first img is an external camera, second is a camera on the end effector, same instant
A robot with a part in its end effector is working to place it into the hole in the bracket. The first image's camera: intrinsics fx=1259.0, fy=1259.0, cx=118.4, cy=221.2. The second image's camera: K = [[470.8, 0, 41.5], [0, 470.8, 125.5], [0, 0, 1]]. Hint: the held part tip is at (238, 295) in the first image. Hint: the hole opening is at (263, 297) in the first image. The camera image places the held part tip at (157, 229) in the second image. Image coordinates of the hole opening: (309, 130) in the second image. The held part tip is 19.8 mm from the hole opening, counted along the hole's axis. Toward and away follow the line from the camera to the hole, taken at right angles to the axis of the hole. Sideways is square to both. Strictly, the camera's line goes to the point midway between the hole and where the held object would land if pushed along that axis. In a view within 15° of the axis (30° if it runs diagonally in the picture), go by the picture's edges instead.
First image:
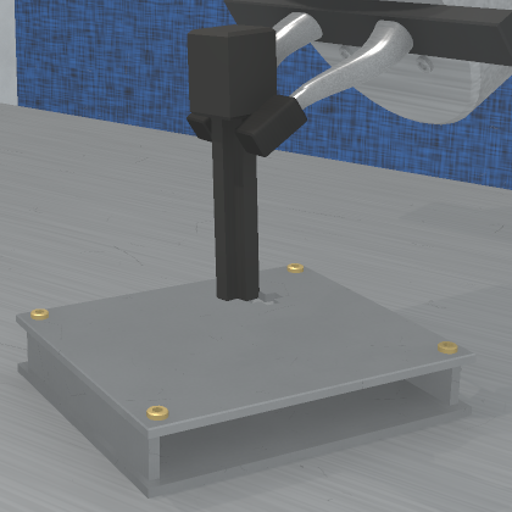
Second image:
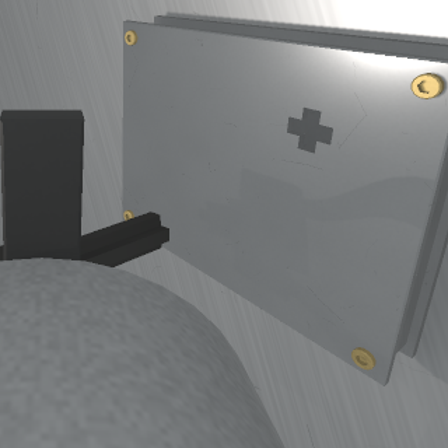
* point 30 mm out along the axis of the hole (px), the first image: (265, 205)
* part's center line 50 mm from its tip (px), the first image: (233, 109)
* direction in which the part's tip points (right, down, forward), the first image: [0.05, 0.97, 0.24]
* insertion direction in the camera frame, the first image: [0.01, 0.96, 0.29]
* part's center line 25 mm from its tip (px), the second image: (97, 251)
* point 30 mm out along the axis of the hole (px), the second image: (236, 160)
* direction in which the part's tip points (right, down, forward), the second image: [0.85, -0.16, 0.50]
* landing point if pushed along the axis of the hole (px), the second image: (197, 210)
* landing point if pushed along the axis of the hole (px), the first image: (236, 363)
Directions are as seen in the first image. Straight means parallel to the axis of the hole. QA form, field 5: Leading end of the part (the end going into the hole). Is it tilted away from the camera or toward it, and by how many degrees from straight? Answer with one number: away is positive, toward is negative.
-2.7°
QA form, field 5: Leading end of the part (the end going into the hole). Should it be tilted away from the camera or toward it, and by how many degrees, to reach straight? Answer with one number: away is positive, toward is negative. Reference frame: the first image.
2.7°
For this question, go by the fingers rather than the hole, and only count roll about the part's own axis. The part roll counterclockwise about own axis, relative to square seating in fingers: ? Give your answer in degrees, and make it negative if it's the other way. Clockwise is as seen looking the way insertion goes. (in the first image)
9.9
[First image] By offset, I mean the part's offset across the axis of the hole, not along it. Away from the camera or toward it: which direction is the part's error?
Toward the camera.
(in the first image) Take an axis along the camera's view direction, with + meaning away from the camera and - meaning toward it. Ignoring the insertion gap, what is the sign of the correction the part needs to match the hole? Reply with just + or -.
+
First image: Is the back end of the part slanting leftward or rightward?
It slants leftward.
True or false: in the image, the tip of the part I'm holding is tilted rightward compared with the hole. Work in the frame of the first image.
True
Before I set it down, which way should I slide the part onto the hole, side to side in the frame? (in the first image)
Right
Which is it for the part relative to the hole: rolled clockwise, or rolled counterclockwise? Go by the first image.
counterclockwise
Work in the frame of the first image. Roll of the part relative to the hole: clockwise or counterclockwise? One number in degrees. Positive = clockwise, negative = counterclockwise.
-9.9
